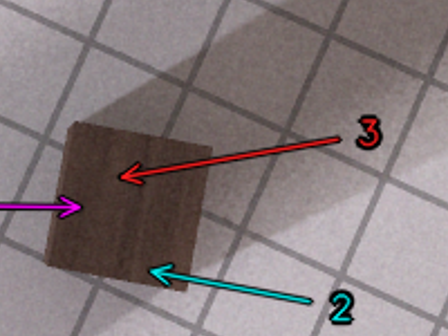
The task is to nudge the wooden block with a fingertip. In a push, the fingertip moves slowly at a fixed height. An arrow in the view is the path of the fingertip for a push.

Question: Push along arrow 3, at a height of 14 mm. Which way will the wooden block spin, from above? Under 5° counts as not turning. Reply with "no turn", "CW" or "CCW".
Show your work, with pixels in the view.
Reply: The push goes from (338, 139) to (122, 177).
In the view, it goes mostly left.
The center of mass is at (124, 206).
The push's line passes above the center of mass.
Pushing left, above the center of mass, turns it counterclockwise.
Answer: CCW
